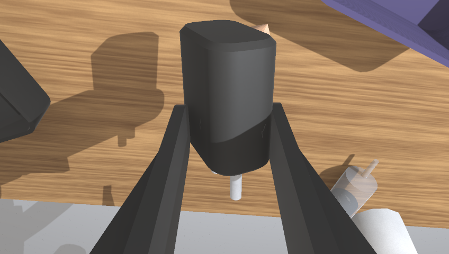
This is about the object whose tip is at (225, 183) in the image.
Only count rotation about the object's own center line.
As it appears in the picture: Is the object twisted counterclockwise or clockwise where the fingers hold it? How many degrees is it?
counterclockwise, 24°
